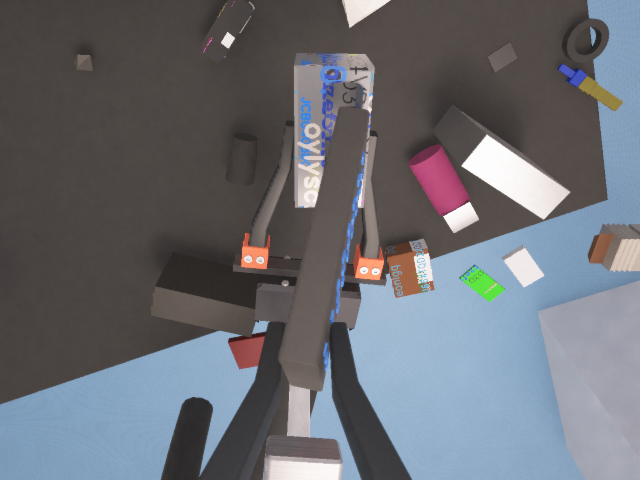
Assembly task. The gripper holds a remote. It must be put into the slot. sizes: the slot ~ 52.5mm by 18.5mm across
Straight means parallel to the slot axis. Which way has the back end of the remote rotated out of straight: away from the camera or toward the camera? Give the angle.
Away from the camera, 29°

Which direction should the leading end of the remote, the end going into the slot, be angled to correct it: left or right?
left

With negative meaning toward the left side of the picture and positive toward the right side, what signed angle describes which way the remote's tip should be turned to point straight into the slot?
-19°

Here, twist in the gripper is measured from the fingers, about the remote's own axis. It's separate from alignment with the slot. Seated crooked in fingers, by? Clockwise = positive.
-3°

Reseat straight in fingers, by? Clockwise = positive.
+3°

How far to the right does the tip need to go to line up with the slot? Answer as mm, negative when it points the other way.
-3.6

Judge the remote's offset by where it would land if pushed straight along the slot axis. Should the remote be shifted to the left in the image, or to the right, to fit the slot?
It should be shifted to the left.

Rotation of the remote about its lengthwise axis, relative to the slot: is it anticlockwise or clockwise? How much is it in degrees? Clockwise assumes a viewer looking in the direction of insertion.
0°

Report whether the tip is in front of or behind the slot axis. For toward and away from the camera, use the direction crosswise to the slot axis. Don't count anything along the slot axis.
in front
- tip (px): (352, 143)
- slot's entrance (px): (343, 135)
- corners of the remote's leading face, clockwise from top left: (338, 105), (369, 109), (363, 175), (337, 171)
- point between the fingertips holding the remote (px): (307, 332)
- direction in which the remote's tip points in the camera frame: [0.20, -0.86, 0.46]
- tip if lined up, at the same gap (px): (345, 148)
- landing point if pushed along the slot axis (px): (349, 130)
